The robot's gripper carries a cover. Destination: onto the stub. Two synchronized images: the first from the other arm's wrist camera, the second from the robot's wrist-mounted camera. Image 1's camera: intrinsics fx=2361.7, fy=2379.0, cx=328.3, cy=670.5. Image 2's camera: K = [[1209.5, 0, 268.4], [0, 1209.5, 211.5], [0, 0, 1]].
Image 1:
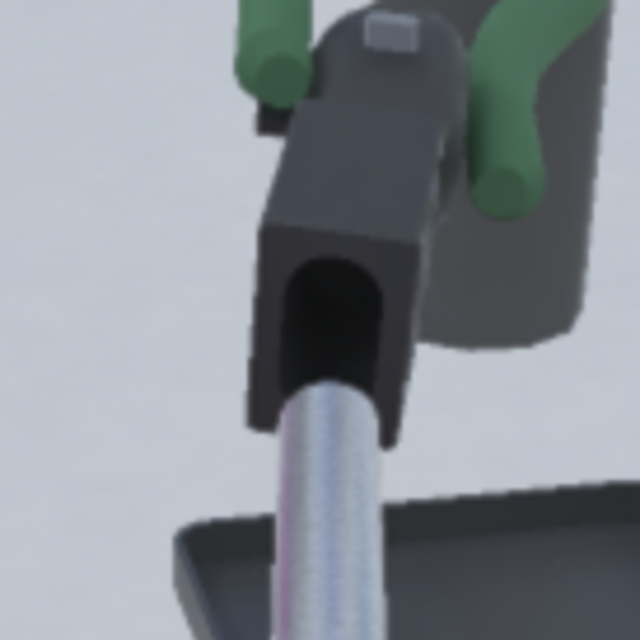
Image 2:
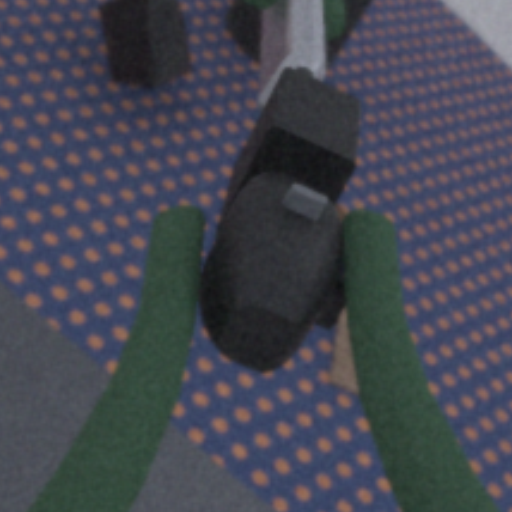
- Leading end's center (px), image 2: (296, 136)
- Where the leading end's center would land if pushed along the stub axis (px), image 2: (296, 85)
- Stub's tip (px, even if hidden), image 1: (328, 456)
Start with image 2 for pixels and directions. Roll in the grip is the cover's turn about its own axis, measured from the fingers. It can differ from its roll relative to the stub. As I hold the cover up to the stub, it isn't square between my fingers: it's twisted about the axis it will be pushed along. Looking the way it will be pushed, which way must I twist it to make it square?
Counterclockwise
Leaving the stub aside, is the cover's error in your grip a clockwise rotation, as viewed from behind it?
Yes
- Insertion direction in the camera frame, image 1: [0.00, 0.59, -0.80]
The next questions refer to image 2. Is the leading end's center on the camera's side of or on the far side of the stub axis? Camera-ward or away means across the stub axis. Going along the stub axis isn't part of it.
Camera's side
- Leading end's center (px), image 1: (329, 339)
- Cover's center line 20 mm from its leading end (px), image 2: (283, 204)
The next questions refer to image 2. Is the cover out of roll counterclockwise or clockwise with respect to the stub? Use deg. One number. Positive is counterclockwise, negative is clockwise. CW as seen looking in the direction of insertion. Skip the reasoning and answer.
5
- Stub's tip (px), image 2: (291, 93)
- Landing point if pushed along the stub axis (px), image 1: (329, 438)
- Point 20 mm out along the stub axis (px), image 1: (328, 321)
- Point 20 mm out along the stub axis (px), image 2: (291, 166)
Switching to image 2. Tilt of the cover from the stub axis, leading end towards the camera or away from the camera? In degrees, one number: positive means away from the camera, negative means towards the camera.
7
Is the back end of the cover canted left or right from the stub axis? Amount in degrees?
5° left
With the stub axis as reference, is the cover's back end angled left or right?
Left
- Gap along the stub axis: 14 mm
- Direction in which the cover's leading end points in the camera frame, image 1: [-0.13, 0.63, -0.76]
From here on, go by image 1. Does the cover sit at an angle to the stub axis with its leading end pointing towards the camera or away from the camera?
Away
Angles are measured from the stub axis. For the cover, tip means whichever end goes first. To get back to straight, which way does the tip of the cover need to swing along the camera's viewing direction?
Toward the camera
